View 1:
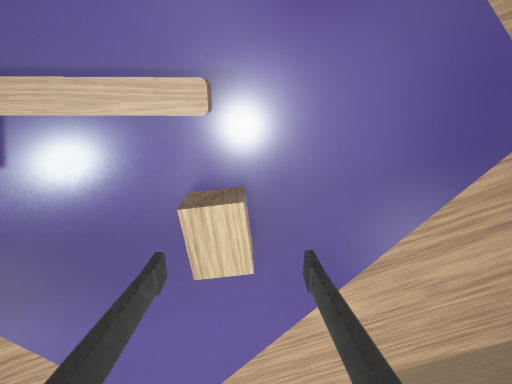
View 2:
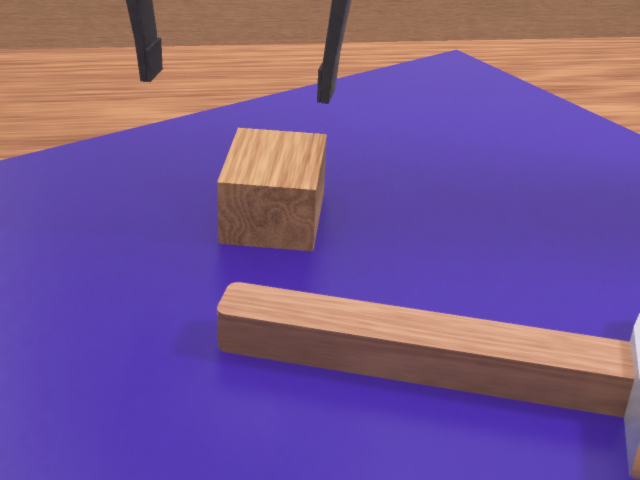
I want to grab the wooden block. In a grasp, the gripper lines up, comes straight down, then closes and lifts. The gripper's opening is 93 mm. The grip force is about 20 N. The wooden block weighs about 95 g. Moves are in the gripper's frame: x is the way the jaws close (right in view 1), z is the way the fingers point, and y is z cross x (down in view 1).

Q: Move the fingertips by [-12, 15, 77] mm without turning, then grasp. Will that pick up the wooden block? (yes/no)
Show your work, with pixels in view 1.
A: Open fingertips: [179, 229] and [274, 228]
Their height above the table: 11 mm
Way in: clear.
The fingers overlap it by 29 mm from their tips.
Width at the pads: 56 mm
Once gripped, the pads press on it about 5° from head-on.
Weight: about 95 g
Center of mass: [219, 232], 1 mm horizontally from the middle of where it's gripped
The pads can hold that.
Answer: yes
